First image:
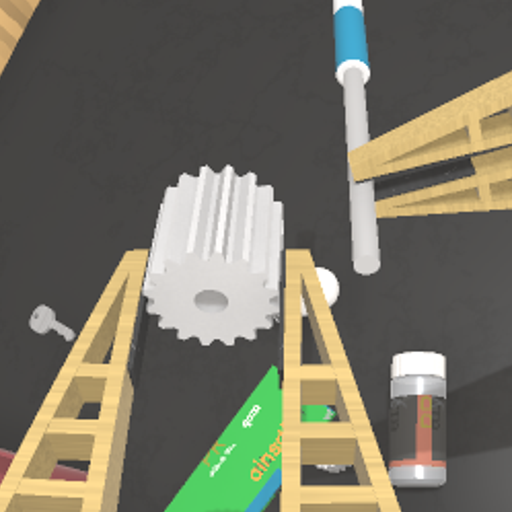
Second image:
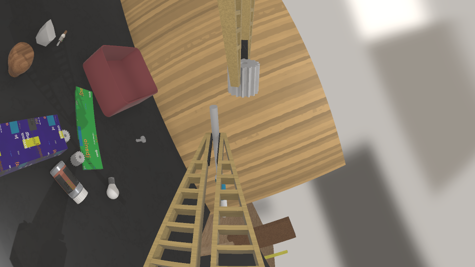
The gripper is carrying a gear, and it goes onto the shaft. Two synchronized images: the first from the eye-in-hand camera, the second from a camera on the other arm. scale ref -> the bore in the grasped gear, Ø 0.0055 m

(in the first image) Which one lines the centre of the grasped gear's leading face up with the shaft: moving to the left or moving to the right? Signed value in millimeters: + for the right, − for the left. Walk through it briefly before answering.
Leading end at [222, 214], shaft at [366, 265]
Gap along the axis ≈ 0.5 mm
Pushed straight on, it lands at [222, 212]
Its miss has a component of 145.9 px to the left
Scale that way ≈ 5.44 px/mm
Offset = 145.9 / 5.44 = 26.8 mm
Answer: 26.8

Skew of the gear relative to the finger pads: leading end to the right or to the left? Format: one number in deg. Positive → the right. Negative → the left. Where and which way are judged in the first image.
1

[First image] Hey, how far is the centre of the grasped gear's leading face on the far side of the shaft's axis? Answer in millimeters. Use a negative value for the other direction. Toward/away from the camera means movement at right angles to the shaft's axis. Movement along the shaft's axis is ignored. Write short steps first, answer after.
The first image: leading end at [222, 214], shaft at [366, 265]
The second image: leading end at [243, 90], shaft at [213, 106]
Let g be the gap along the axis, d the offset away from the first image's camera, and s the offset to the right in the first image
s ≈ -26.8 mm
In the first image it looks -10.7 mm out along the axis: 0.7 g + 0.71 d + 0.09 s = -10.7
In the second image it looks 22.4 mm across the axis (right is positive): -0.91 d - 0.42 s = 22.4
Solving: g = 0.6 mm, d = -12.2 mm
Answer: -12.2
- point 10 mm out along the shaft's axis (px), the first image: [369, 303]
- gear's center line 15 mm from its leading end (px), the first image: [214, 273]
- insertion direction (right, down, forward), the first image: [0.00, -0.68, 0.74]
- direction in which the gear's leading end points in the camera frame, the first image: [0.00, -0.68, 0.74]
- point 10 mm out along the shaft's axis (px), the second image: [212, 92]
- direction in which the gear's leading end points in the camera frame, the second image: [0.00, 0.79, 0.62]
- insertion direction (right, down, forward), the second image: [0.00, 0.79, 0.62]
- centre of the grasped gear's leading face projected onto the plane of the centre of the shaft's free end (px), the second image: [243, 91]
